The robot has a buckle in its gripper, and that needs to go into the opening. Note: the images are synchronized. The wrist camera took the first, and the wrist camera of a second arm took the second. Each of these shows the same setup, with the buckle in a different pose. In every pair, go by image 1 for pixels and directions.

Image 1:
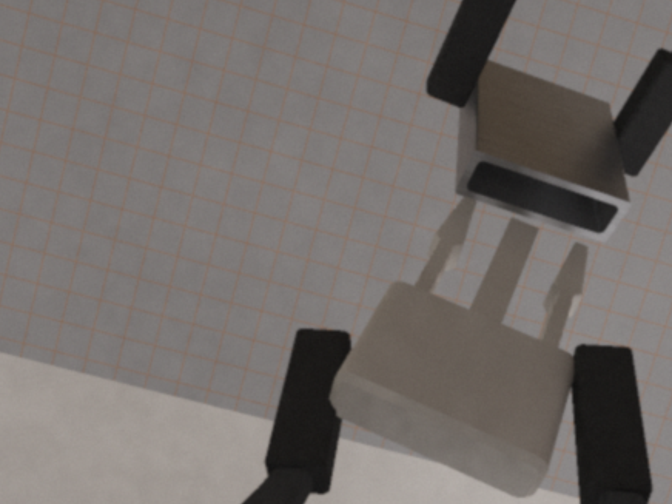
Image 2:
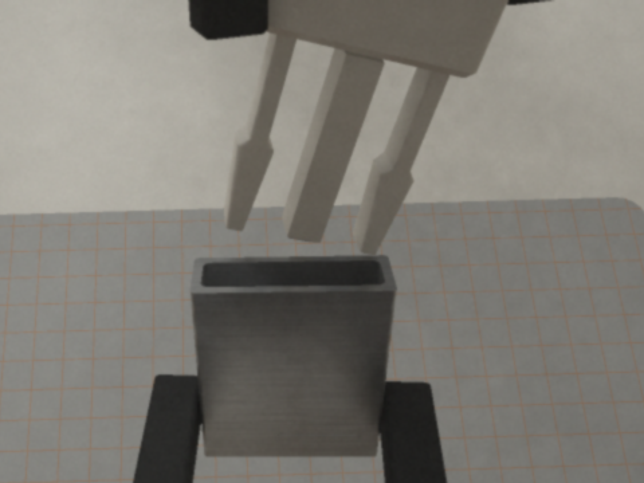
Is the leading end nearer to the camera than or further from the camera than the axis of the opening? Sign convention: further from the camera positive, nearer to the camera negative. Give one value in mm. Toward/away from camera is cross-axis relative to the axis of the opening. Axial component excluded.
+5.1
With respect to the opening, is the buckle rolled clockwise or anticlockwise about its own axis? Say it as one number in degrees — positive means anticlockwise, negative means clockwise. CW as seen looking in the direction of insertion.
+6
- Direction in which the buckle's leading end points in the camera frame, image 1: [0.34, -0.58, 0.74]

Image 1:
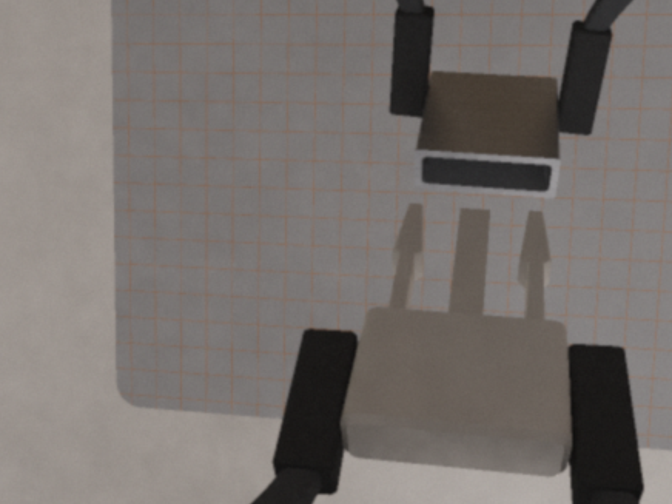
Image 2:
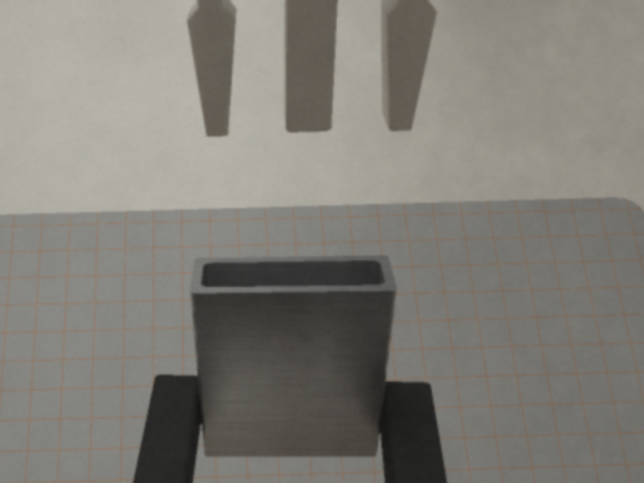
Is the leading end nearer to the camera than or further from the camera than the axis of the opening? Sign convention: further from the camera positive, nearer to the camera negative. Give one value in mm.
-7.6
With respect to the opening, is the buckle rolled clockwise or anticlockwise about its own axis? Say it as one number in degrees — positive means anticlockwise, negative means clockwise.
+1
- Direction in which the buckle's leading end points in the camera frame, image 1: [0.13, -0.65, 0.75]

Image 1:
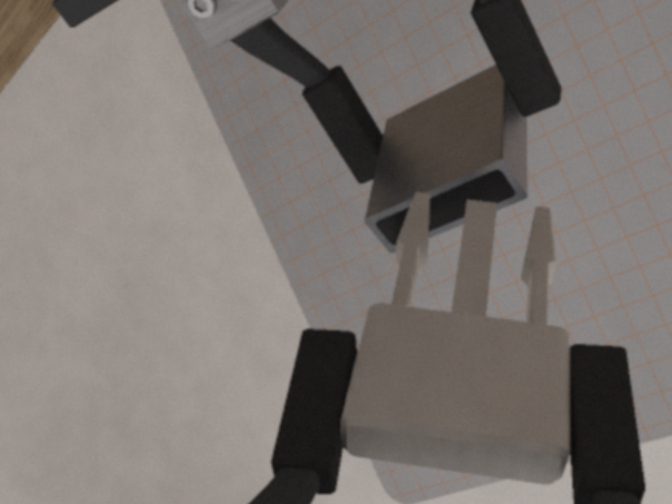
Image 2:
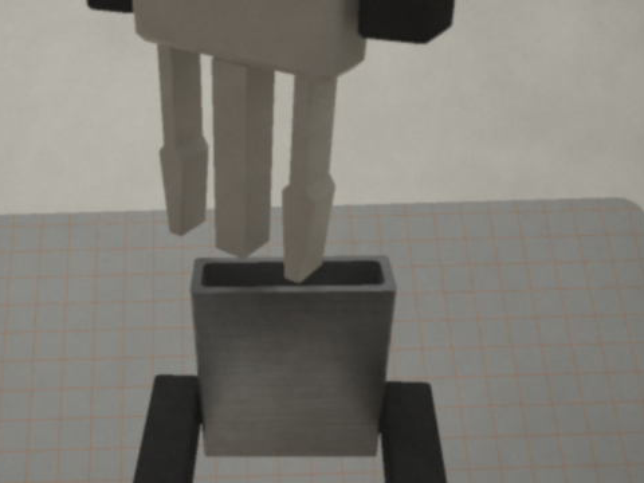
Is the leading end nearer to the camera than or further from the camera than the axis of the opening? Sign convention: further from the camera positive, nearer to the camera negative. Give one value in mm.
-3.0
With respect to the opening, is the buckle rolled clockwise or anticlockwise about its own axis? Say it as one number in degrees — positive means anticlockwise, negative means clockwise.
-35
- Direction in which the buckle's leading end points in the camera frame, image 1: [0.15, -0.69, 0.71]

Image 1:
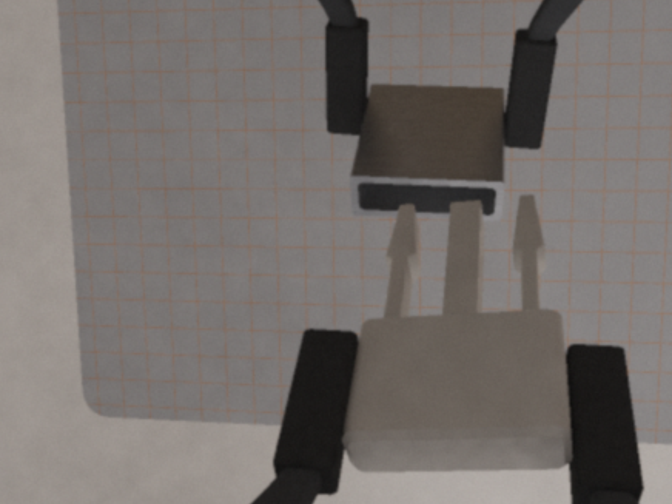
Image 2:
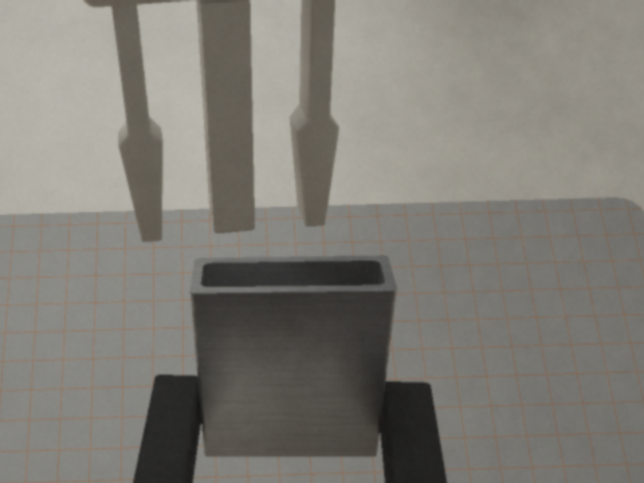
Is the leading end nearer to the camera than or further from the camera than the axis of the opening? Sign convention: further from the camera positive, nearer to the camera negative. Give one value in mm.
-7.5
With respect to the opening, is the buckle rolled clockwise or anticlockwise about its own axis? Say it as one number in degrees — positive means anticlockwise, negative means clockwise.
+9
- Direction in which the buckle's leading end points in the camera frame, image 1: [0.10, -0.69, 0.72]

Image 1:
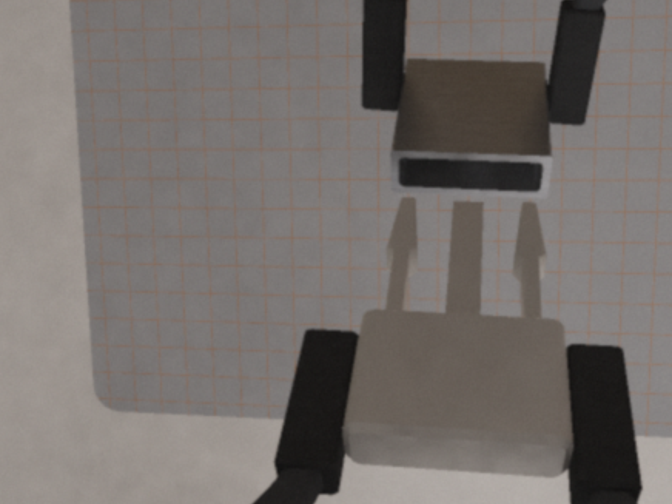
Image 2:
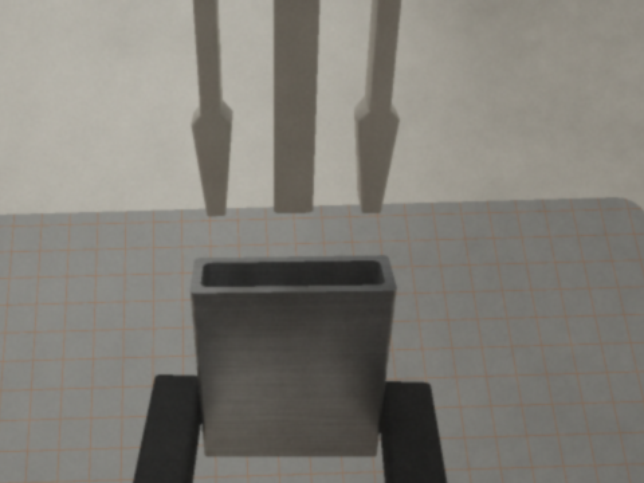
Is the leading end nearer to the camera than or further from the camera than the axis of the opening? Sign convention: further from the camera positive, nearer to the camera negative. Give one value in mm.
0.0
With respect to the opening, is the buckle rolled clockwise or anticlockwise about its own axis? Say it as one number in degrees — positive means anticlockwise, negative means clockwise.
0
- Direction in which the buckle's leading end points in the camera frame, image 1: [0.10, -0.69, 0.72]

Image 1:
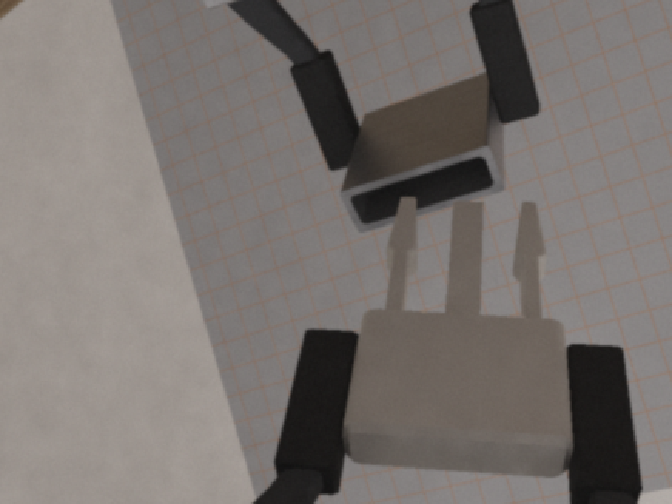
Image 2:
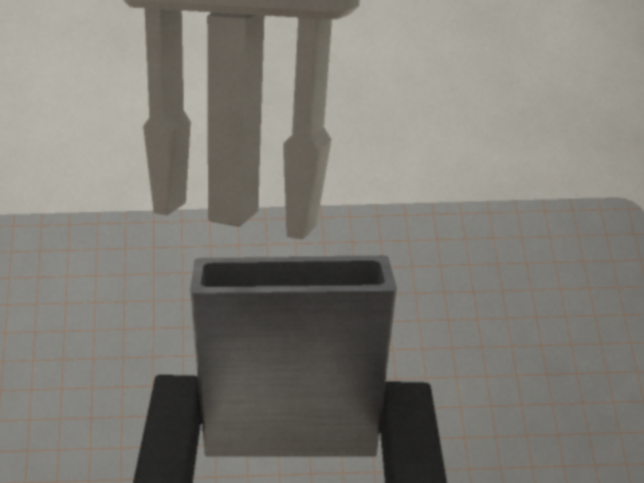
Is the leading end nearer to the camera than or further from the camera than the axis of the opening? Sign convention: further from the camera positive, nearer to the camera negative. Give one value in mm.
-1.1
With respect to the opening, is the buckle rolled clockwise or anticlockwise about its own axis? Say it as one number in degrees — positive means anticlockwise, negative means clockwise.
-22
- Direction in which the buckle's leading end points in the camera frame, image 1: [0.10, -0.69, 0.72]
